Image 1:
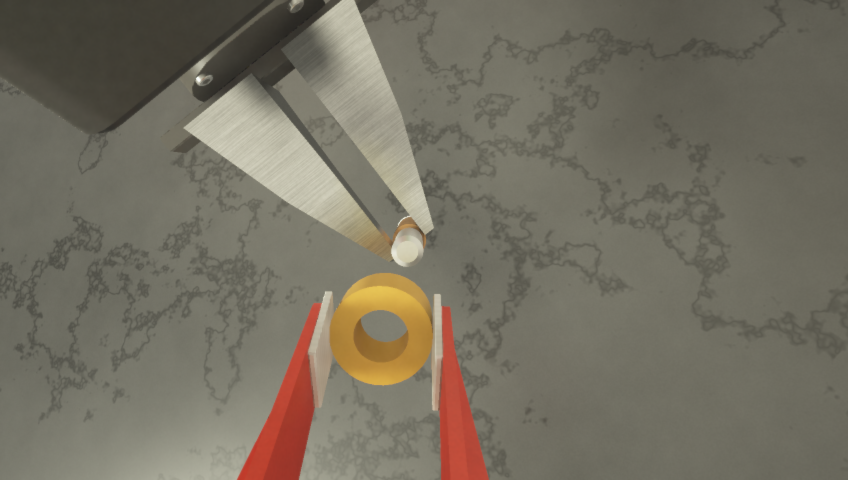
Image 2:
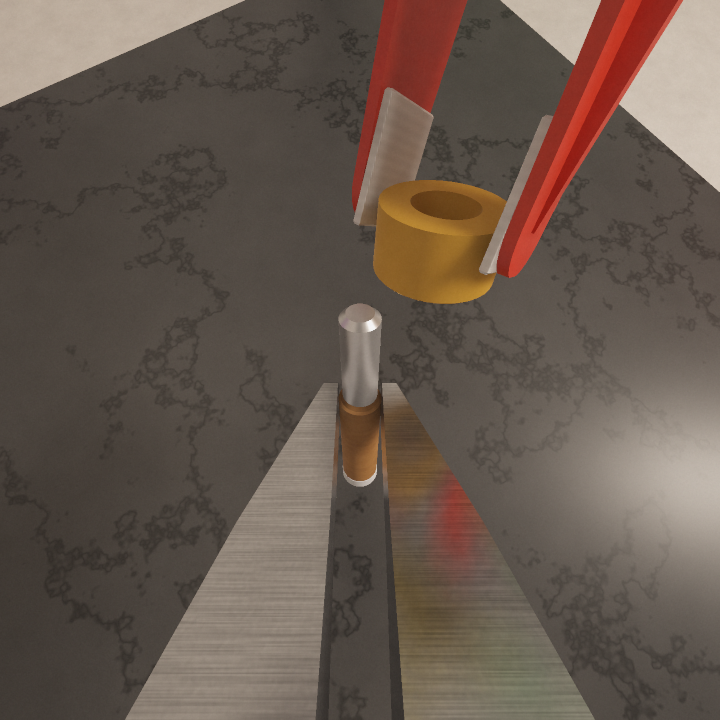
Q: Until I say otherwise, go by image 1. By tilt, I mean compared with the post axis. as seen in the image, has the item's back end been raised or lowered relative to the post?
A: it's been lowered.
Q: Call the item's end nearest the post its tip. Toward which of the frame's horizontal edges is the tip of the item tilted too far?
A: Toward the top edge
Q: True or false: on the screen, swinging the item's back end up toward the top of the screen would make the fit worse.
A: False
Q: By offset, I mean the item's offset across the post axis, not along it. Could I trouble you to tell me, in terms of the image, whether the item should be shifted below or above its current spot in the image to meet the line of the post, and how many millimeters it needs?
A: Above, 18.3 mm
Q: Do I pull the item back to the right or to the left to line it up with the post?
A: right
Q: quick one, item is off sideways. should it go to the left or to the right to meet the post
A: to the right
